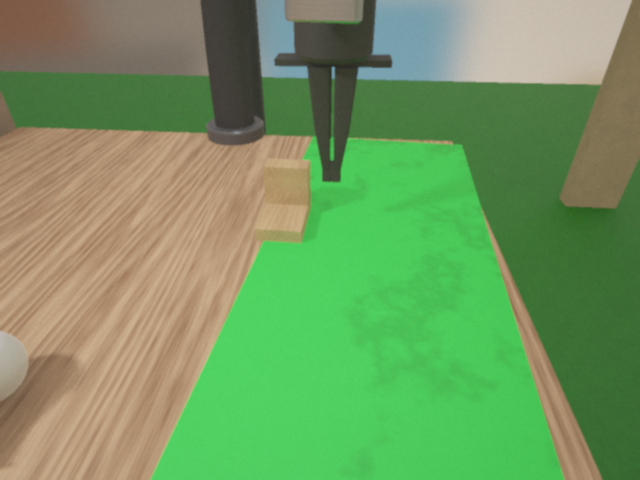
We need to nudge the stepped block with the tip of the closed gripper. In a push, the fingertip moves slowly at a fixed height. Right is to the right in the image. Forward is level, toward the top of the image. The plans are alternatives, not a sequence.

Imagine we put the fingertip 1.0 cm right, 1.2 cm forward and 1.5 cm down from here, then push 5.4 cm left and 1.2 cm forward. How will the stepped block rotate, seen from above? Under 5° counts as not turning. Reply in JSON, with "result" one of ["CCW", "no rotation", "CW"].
{"result": "no rotation"}

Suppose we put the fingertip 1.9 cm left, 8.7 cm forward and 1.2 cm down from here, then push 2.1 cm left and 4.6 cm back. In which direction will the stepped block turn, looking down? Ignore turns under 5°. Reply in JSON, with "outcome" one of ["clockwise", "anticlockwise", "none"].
{"outcome": "none"}

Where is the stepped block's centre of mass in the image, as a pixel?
(286, 200)

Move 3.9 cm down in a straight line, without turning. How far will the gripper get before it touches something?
All the way

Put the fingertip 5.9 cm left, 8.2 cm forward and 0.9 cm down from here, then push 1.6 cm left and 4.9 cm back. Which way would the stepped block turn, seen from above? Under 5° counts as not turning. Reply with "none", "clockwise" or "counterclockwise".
counterclockwise

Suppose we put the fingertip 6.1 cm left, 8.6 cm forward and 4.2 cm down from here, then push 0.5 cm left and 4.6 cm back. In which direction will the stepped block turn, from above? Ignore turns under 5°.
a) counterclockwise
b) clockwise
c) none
a

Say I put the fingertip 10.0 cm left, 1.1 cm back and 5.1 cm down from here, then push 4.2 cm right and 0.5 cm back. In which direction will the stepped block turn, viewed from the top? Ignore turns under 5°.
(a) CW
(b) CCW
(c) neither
b

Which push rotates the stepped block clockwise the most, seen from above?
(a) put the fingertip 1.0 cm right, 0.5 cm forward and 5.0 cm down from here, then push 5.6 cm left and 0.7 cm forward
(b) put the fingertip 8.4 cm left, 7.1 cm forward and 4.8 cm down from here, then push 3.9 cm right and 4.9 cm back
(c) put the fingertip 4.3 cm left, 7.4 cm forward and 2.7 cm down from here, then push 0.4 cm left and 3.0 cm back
(a)
